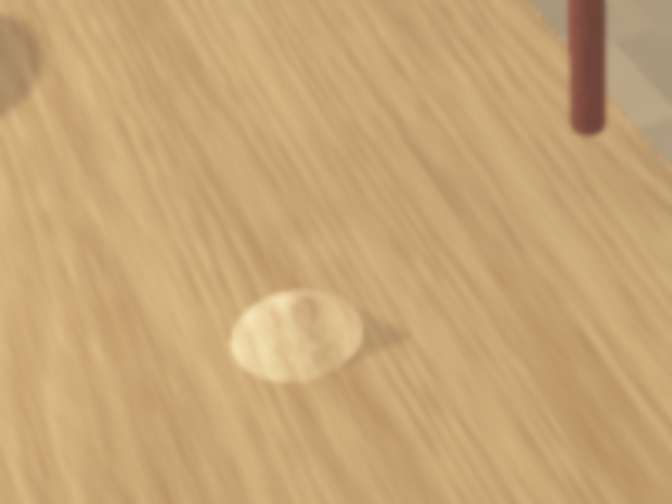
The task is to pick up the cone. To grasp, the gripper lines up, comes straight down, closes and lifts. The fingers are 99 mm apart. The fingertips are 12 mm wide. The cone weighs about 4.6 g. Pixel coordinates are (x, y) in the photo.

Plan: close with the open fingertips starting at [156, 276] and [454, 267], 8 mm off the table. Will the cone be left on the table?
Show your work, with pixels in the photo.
Way in: clear.
Between the pads: nothing. They close 4 mm short of it.
Answer: Yes
